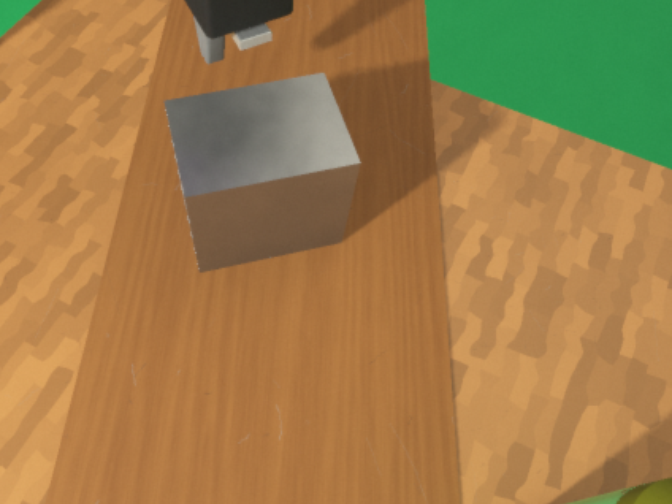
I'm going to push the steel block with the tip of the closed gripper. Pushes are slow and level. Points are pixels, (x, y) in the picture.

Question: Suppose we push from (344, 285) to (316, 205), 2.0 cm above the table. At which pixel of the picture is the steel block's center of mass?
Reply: (259, 176)

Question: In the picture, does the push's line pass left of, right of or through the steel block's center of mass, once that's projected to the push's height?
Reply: Right of it

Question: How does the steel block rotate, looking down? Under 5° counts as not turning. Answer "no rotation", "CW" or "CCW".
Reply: CCW
